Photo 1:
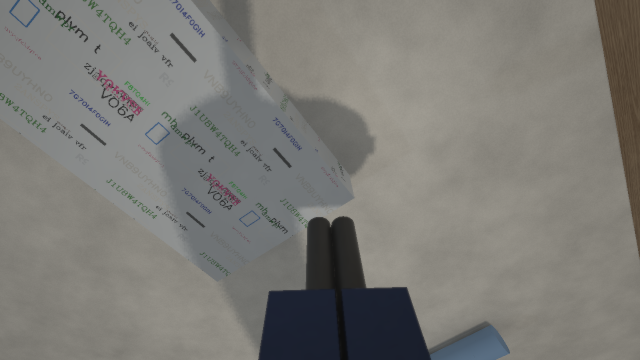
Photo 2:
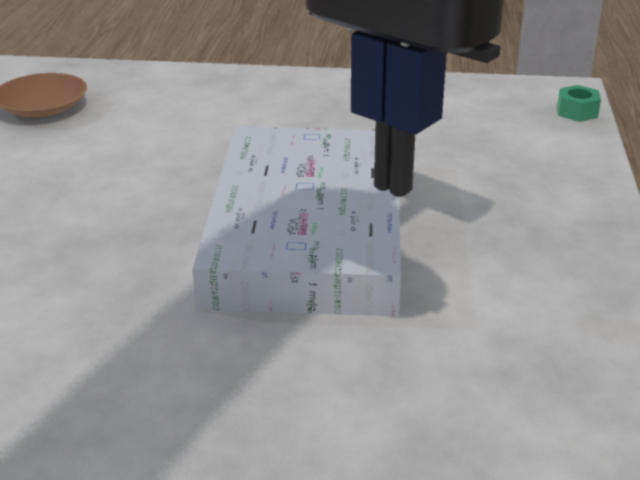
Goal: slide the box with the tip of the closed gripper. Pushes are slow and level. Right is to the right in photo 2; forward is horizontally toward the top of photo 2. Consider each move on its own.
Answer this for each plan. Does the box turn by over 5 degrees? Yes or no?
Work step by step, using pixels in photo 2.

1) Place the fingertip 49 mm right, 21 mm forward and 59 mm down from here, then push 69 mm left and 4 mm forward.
Center of mass: (307, 210)
Path: (466, 253) to (355, 250)
Looking along the push, its line passes 49 mm left of the center of mass.
Pushing on the left turns it clockwise.
Answer: Yes

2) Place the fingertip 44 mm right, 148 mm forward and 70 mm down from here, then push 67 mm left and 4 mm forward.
Center of mass: (307, 210)
Path: (436, 171) to (346, 169)
Looking along the push, its line passes 78 mm right of the center of mass.
Pushing on the right turns it counterclockwise.
Answer: Yes

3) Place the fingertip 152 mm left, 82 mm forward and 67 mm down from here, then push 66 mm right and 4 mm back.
Center of mass: (307, 210)
Path: (158, 215) to (255, 218)
The line of the push goes through the center of mass.
That leaves almost no lever to turn it.
Answer: No

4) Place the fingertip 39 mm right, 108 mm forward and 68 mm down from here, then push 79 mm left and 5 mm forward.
Center of mass: (307, 210)
Path: (435, 196) to (323, 193)
Looking along the push, its line passes 37 mm right of the center of mass.
Pushing on the right turns it counterclockwise.
Answer: Yes

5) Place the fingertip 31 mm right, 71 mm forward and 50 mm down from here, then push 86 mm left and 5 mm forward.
Center of mass: (307, 210)
Path: (430, 201) to (300, 198)
The line of the push goes through the center of mass.
That leaves almost no lever to turn it.
Answer: No
